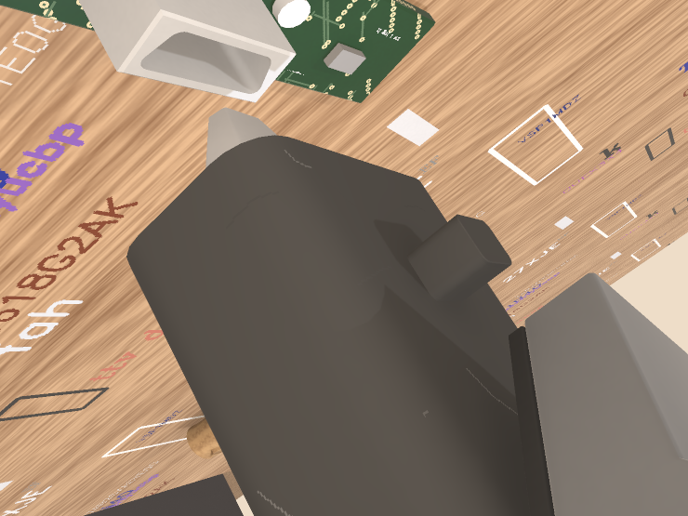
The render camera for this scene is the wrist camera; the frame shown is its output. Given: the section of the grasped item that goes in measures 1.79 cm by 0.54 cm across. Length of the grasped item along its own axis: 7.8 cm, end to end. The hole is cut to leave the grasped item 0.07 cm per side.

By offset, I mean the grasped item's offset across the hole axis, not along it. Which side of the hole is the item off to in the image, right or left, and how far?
Left, 1.2 mm
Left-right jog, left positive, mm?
-1.2 mm
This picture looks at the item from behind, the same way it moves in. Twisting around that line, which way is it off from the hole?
Clockwise.
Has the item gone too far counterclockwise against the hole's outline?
No
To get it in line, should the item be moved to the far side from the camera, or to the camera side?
To the far side from the camera, 1.7 mm.
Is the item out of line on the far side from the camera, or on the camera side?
On the camera side, 1.7 mm.
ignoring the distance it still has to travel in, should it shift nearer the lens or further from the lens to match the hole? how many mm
further from the lens, 1.7 mm
